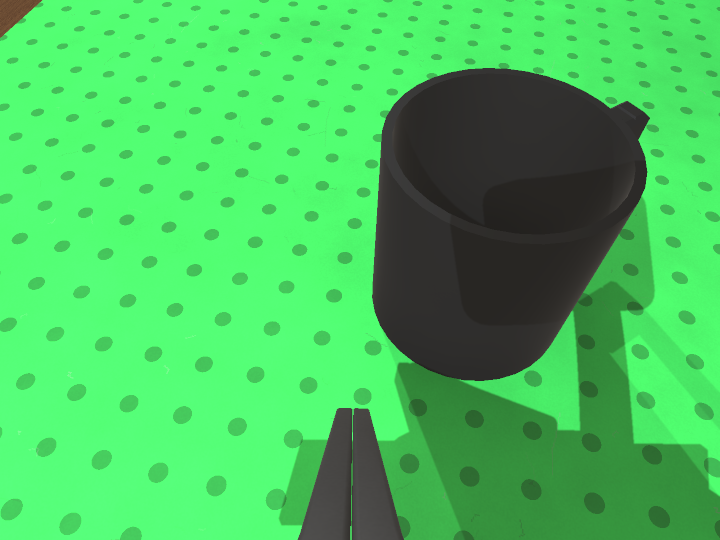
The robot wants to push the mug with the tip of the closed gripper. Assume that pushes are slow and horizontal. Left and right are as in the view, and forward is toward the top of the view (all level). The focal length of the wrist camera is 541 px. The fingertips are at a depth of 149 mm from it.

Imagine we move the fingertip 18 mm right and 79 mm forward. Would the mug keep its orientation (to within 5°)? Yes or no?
No

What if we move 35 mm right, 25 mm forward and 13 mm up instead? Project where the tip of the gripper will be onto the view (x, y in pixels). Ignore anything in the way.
[475, 314]

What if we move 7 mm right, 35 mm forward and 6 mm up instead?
[376, 299]

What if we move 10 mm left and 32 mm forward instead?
[321, 317]

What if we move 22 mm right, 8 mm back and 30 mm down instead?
[421, 477]

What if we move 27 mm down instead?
[352, 449]

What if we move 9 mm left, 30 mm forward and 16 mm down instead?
[326, 348]

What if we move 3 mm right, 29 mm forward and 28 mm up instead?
[364, 271]

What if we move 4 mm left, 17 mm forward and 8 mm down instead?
[338, 373]
